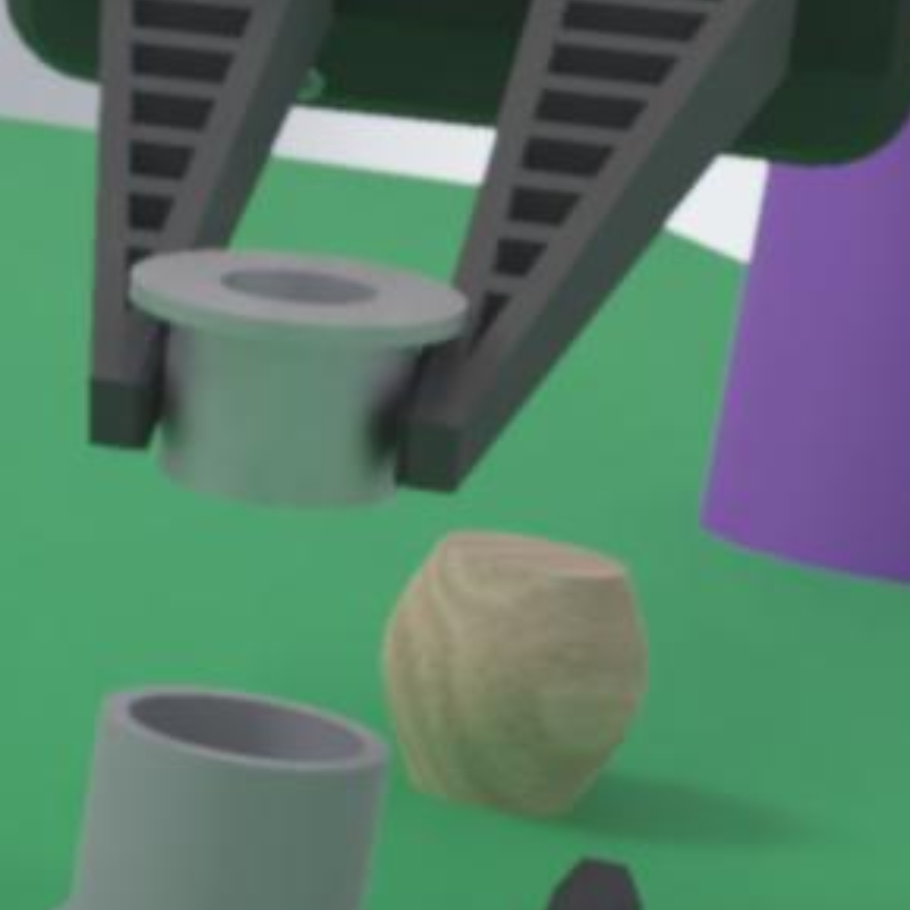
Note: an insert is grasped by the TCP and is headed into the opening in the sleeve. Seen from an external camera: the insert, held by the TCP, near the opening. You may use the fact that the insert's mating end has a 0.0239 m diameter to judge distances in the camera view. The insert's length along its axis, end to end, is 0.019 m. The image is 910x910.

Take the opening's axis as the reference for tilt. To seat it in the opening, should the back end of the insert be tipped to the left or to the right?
right
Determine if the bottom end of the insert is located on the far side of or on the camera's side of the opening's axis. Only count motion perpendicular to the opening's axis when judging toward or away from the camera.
camera's side
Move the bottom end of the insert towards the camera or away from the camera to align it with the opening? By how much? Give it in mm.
away, 4.5 mm
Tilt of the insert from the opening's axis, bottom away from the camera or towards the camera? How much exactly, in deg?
away, 5°
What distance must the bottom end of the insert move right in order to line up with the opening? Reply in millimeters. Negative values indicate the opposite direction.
0.9
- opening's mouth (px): (246, 727)
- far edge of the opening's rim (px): (250, 699)
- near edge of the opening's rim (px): (241, 755)
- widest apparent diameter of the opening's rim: 241 px
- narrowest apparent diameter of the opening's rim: 57 px
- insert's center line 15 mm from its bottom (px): (294, 325)
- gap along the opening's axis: 26.5 mm
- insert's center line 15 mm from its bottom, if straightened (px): (304, 323)
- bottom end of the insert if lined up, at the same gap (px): (289, 469)
